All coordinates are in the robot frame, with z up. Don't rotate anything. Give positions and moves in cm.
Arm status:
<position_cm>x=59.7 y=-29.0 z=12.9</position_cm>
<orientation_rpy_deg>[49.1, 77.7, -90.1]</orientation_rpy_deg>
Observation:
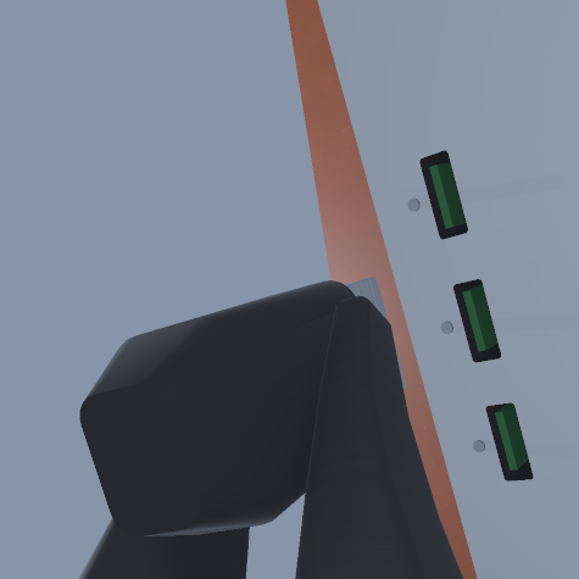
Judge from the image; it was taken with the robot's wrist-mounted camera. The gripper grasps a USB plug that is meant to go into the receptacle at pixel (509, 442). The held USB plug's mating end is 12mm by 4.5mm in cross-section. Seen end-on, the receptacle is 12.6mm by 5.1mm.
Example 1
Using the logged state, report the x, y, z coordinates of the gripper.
x=59.7 y=-29.0 z=12.9

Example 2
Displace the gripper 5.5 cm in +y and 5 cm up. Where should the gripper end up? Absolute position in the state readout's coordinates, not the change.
x=59.7 y=-23.5 z=17.9
